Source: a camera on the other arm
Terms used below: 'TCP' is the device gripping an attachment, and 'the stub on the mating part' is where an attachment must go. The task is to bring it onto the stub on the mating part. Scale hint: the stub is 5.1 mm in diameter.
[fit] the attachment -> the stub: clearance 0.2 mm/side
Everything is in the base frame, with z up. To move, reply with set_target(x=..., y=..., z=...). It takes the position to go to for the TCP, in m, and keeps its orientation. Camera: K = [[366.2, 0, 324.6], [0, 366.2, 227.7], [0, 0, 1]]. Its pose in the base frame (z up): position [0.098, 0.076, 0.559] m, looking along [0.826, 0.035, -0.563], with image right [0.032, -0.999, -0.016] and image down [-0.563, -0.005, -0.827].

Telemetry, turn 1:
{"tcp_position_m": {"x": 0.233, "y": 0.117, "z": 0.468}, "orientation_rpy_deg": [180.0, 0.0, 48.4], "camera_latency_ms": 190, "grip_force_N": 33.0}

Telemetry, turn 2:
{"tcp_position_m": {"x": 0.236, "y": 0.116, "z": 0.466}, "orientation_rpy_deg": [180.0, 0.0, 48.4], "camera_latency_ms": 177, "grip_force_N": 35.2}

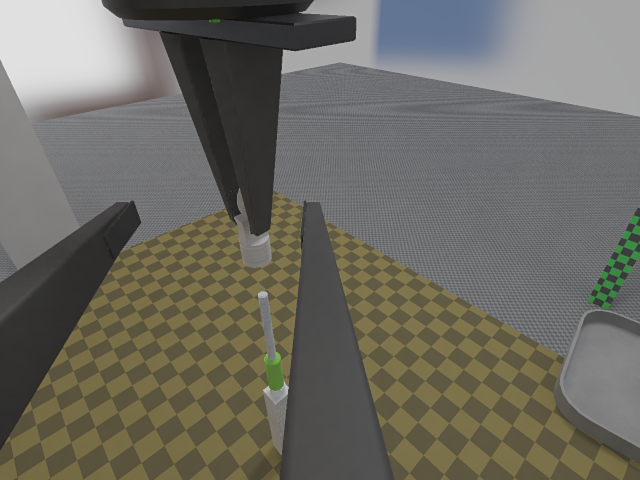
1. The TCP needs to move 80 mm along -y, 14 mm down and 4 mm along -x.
set_target(x=0.232, y=0.036, z=0.452)
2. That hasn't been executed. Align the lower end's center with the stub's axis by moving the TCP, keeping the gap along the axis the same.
set_target(x=0.236, y=0.116, z=0.466)
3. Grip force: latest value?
35.2 N
